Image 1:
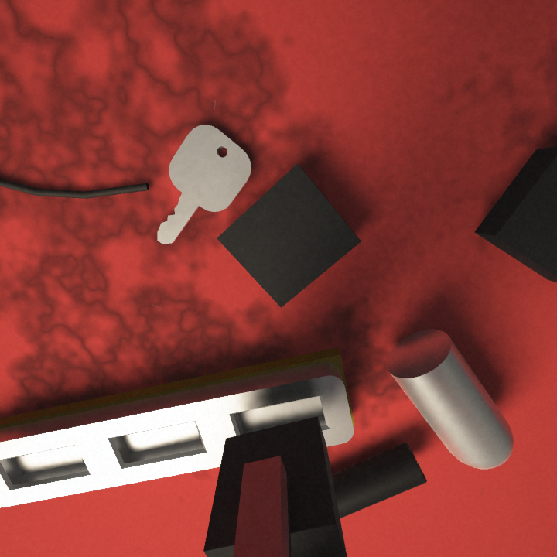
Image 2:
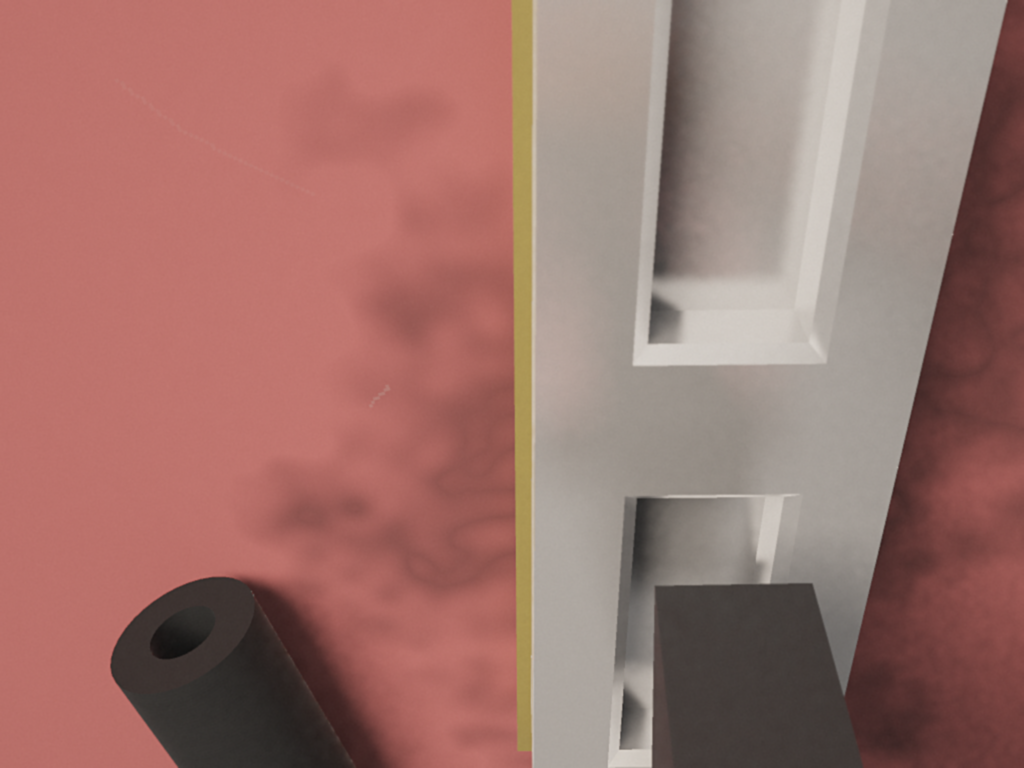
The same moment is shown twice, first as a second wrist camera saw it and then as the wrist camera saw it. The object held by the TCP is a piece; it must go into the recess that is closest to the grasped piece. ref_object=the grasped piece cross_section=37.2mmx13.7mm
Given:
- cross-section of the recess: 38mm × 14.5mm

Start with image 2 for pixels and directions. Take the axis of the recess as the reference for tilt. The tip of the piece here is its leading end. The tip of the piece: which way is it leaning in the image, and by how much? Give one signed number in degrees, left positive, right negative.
-2°
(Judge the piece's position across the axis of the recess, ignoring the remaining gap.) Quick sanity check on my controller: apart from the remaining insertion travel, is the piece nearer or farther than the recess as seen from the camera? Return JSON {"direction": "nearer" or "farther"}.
{"direction": "nearer"}
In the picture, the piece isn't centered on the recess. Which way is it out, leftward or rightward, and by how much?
Rightward, 1.1 mm
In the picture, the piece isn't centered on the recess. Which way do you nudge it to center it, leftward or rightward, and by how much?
Leftward, 1.1 mm
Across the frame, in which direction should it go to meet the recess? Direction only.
left
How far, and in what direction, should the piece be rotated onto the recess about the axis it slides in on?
3 degrees clockwise
